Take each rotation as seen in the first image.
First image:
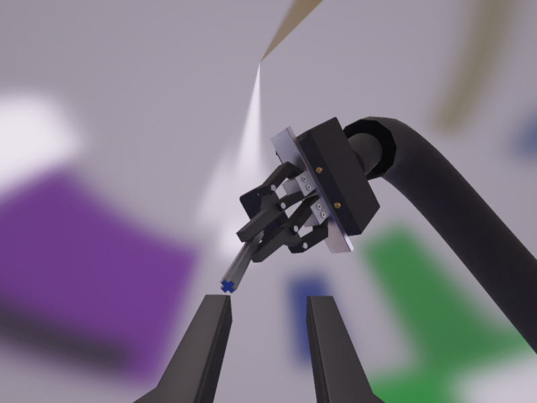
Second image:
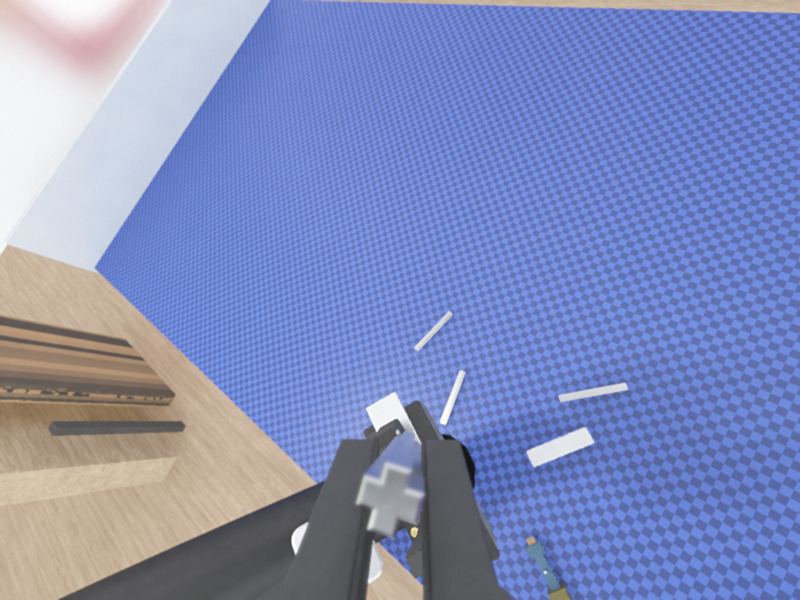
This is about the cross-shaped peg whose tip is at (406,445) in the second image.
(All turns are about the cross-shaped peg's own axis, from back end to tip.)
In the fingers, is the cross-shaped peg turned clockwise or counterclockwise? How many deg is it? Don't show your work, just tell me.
15 deg counterclockwise
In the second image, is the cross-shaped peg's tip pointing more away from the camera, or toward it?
Away
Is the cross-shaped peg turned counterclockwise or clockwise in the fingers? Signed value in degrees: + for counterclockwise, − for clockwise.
15
